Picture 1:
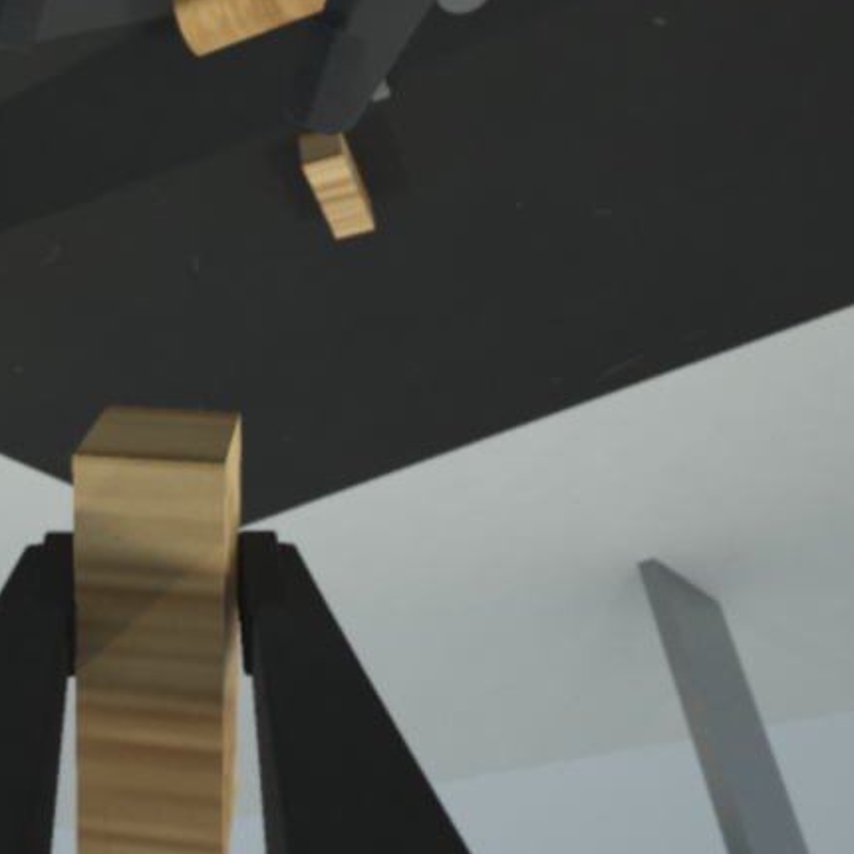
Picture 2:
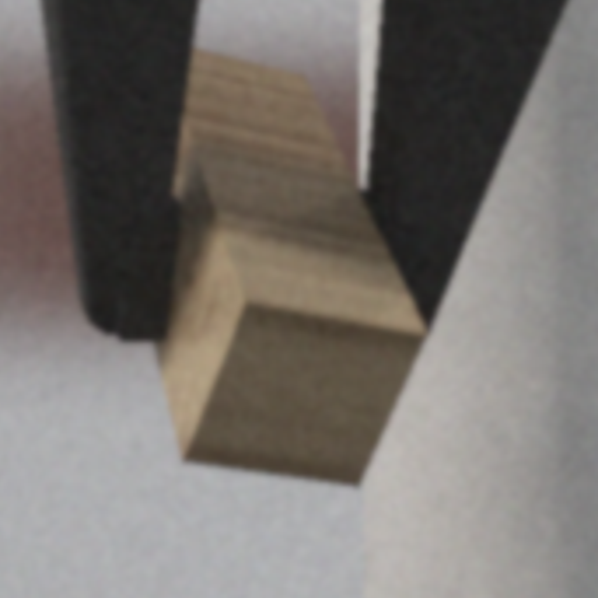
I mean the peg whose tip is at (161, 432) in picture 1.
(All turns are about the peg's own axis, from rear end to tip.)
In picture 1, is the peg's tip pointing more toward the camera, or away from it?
Toward

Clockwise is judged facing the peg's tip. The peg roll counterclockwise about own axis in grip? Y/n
No

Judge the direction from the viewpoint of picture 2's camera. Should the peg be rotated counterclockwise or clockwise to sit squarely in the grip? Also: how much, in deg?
Counterclockwise, 10 degrees

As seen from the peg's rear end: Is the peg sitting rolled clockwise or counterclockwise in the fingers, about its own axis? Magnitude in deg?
Counterclockwise, 10 degrees

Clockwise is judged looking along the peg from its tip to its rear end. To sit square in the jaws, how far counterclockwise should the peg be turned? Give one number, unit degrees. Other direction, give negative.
10
